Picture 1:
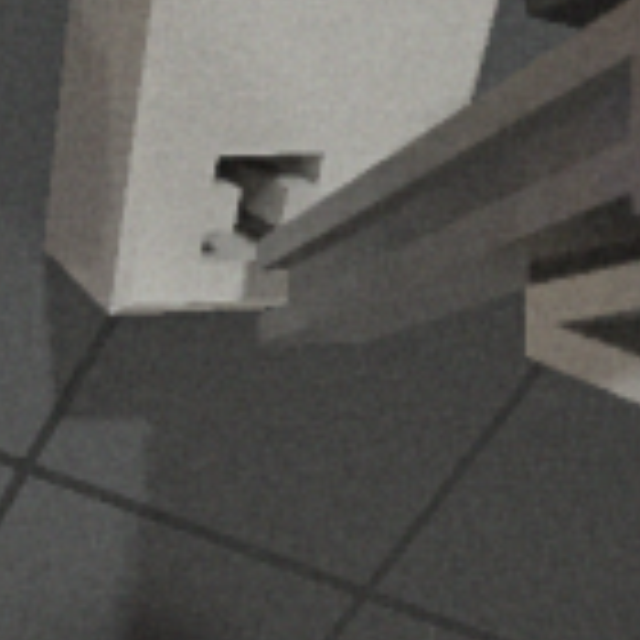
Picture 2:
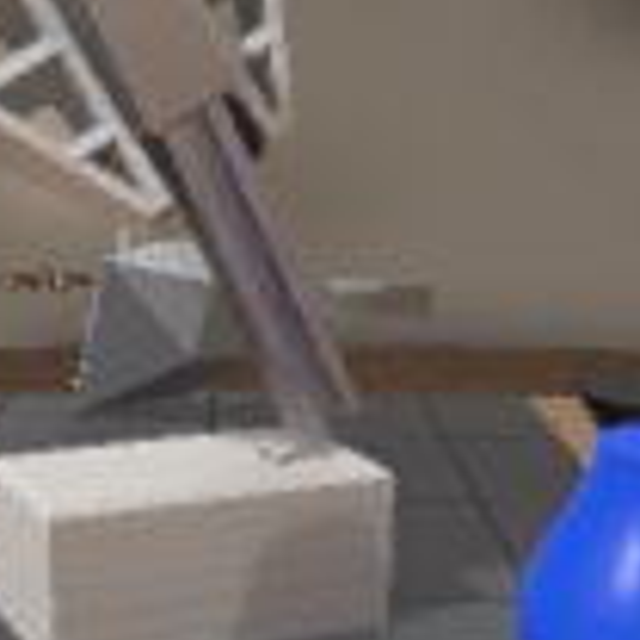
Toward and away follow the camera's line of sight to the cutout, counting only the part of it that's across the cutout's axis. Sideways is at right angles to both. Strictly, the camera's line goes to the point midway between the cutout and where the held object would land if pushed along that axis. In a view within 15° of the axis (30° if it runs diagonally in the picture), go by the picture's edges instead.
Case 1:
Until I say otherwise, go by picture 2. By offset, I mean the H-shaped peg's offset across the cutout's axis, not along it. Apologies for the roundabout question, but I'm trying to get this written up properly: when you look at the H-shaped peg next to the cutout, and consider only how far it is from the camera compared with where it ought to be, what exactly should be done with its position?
Move it closer to the camera
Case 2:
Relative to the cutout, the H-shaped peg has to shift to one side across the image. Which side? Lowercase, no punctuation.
left
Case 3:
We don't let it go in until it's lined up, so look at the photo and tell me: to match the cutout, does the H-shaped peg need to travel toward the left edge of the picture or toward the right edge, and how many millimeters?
Toward the left edge, 4.3 mm
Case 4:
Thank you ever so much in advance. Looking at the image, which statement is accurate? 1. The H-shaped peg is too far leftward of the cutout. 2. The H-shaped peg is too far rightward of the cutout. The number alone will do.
2
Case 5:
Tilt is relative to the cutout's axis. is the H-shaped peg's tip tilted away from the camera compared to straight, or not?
yes
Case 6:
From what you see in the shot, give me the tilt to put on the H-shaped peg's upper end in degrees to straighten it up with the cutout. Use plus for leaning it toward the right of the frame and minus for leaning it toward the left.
22°
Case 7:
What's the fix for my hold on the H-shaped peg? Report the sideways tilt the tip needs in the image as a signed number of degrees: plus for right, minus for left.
-22°
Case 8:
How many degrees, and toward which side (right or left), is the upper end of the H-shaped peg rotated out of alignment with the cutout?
22° to the left
